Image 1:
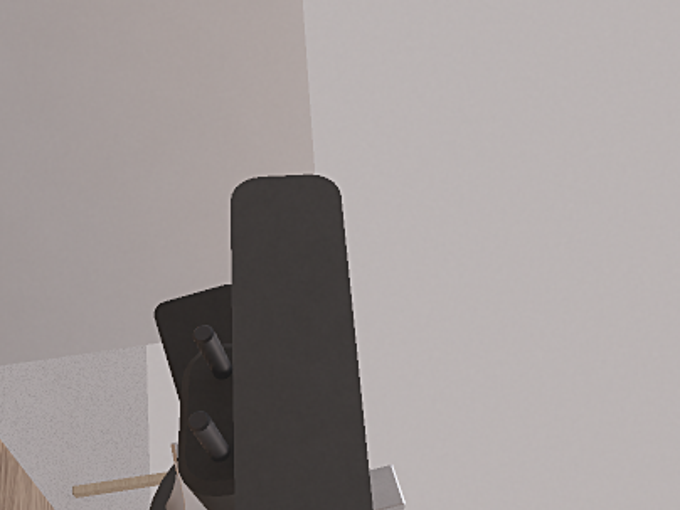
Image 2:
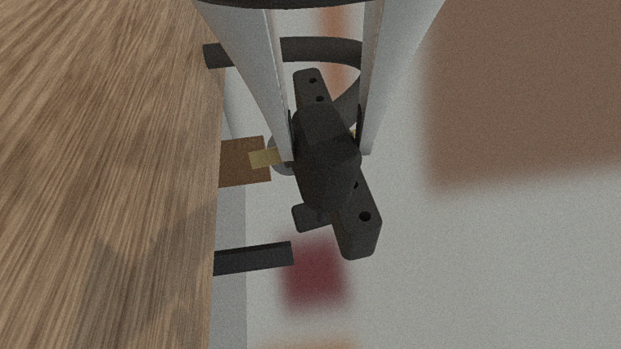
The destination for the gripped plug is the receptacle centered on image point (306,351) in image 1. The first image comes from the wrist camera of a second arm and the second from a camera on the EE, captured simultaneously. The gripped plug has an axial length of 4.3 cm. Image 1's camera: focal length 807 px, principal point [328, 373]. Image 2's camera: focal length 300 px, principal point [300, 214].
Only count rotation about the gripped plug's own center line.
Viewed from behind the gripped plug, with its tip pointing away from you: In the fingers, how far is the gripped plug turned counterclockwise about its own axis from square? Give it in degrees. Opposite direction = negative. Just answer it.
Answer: 14
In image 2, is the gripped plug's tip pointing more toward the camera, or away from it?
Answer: away
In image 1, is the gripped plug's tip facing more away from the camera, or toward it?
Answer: toward
